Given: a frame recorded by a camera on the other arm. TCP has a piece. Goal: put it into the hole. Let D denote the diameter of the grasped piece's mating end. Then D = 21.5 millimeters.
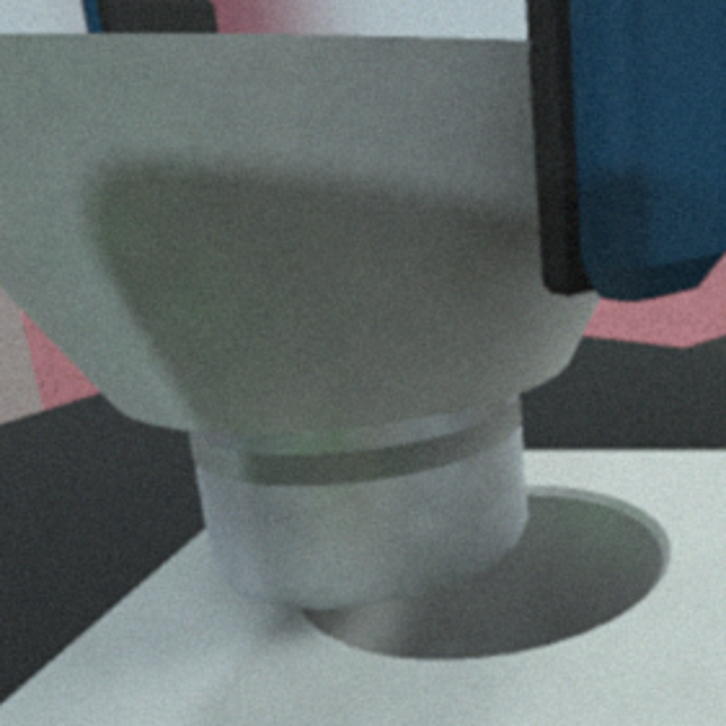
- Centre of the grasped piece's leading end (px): [379, 541]
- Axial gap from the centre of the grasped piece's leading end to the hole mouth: 1 mm

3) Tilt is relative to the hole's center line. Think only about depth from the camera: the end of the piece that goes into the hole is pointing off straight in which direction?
Toward the camera
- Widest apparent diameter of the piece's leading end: 300 px
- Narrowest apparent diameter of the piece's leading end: 111 px
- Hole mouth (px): [492, 558]
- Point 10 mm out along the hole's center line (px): [480, 428]
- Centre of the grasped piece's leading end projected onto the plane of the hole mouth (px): [380, 548]
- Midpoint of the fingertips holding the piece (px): [352, 228]

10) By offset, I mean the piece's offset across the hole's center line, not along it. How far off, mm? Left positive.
8 mm

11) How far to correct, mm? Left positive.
-8 mm

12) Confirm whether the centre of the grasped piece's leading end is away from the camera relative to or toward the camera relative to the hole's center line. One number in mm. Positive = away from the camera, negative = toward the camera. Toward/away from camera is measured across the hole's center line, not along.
+4

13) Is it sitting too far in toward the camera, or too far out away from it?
Too far out away from it
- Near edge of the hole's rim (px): [512, 647]
